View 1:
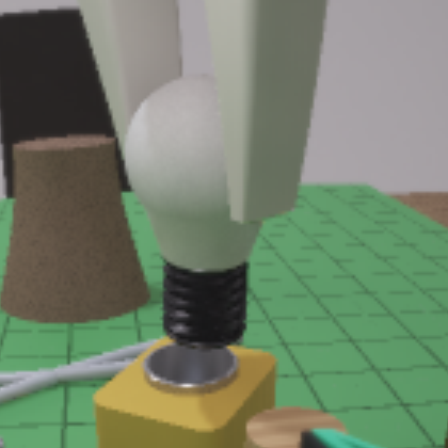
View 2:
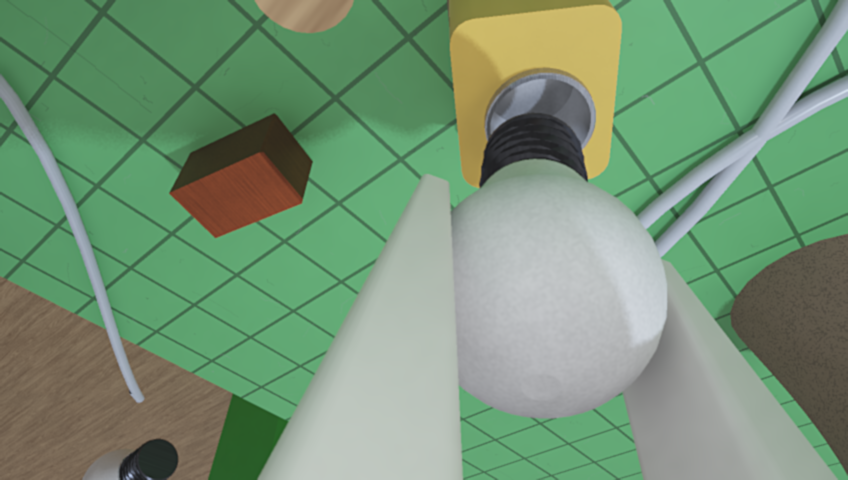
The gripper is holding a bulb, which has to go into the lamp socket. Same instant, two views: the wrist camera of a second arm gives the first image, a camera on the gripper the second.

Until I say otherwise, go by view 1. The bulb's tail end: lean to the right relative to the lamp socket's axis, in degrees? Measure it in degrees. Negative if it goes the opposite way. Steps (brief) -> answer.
Leading end at (204, 328)
50 mm back along its center line: (206, 171)
If it were straight, that would be at (195, 166)
The difference has a component of 9.7 px to the right
At about 3.57 px/mm, that's 9.7 / 3.57 = 2.7 mm
Its tail end leans asin(2.7 / 50) = 3° that way, so its leading end points to the left
Answer: 3

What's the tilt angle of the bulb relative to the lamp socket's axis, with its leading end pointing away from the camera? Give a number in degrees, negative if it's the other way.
6

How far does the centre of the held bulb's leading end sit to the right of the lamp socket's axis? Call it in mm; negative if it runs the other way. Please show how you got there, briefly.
Leading end at (204, 328), lamp socket at (190, 361)
Gap along the axis ≈ 10.3 mm
Pushed straight in, it lands at (204, 359)
Its miss has a component of 14.3 px to the right
Scale that way ≈ 3.21 px/mm
Offset = 14.3 / 3.21 = 4.5 mm
Answer: 4.5
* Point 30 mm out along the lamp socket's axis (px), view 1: (186, 269)
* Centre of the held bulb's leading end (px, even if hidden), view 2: (531, 156)
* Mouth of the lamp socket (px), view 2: (540, 125)
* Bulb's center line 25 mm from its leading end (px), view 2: (533, 207)
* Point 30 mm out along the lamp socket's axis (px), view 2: (557, 188)
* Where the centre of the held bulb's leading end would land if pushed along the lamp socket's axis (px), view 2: (527, 136)

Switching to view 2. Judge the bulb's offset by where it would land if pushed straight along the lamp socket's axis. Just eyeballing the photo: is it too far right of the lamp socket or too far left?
It's too far left.

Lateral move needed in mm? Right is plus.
4.0 mm
